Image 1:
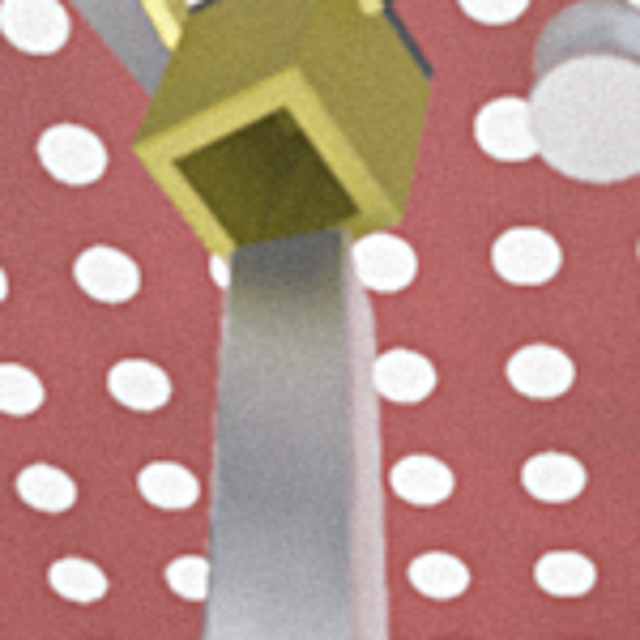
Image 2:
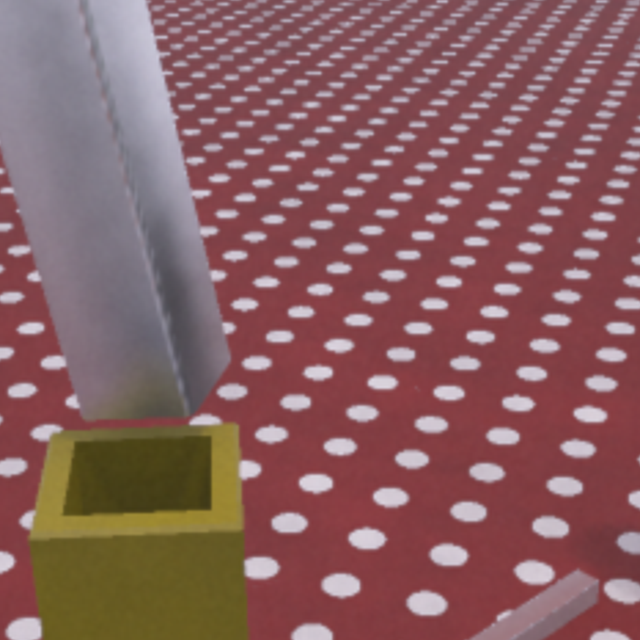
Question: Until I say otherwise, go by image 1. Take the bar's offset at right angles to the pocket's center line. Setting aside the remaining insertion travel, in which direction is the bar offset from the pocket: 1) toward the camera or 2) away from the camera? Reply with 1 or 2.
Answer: 2
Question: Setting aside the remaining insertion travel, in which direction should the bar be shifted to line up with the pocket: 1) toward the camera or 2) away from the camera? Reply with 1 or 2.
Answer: 1
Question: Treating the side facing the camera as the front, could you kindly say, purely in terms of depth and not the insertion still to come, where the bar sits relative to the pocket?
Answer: Behind it
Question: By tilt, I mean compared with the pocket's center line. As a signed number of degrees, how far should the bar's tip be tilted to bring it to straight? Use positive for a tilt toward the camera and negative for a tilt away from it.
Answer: +7°
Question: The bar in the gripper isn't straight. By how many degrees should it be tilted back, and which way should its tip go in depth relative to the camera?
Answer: 7°, tip toward the camera
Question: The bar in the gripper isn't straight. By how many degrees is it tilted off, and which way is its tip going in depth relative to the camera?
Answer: 7°, tip away from the camera
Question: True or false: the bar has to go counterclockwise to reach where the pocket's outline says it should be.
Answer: True.
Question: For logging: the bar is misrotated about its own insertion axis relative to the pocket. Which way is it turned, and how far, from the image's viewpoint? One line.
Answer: clockwise 20 degrees
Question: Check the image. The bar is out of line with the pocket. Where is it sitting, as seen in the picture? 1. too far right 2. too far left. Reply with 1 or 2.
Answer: 1
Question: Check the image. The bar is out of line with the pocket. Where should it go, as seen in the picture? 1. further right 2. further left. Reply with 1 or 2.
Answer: 2
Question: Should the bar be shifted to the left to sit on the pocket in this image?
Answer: Yes
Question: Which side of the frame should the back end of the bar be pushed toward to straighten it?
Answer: Left
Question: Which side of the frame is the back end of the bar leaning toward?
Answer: Right
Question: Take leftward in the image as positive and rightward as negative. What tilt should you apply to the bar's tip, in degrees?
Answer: -7°
